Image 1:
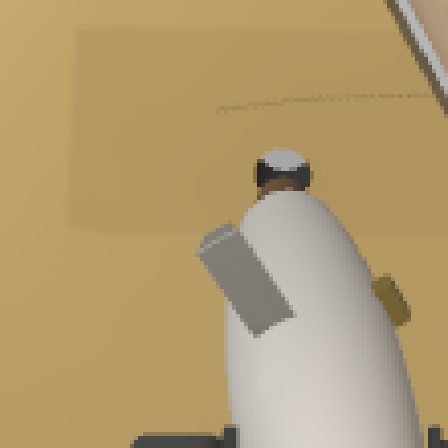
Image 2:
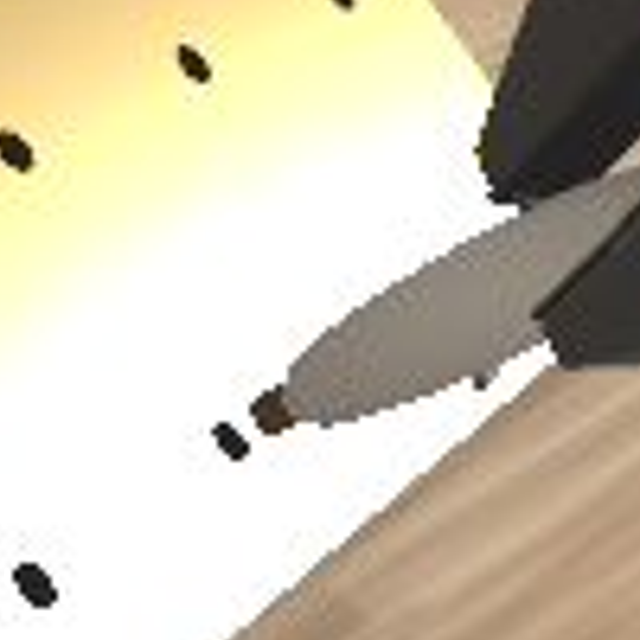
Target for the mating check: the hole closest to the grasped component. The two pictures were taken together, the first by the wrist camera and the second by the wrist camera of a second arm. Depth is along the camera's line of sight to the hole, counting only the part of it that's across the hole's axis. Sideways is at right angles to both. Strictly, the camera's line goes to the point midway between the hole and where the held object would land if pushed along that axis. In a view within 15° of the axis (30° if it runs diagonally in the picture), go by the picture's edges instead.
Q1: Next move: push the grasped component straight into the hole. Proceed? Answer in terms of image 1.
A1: No. Tilt the grasped component's tail end 6° left and 4° farther from the camera, pivoting on its tip. Then slide it straight in.
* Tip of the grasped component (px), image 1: (281, 202)
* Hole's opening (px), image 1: (282, 175)
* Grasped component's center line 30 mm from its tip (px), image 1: (327, 428)
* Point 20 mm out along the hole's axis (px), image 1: (272, 320)
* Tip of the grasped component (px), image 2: (263, 417)
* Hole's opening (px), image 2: (230, 440)
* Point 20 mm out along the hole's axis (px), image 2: (392, 320)
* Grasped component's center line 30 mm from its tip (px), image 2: (542, 272)
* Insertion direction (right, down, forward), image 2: [-0.72, 0.50, 0.47]
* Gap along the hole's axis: 4.2 mm
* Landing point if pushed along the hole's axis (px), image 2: (230, 441)
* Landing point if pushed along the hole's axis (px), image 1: (283, 175)
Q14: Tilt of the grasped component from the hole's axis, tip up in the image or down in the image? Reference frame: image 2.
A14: Up
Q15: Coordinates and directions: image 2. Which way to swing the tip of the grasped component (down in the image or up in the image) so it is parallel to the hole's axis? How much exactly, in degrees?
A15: Down, 7°
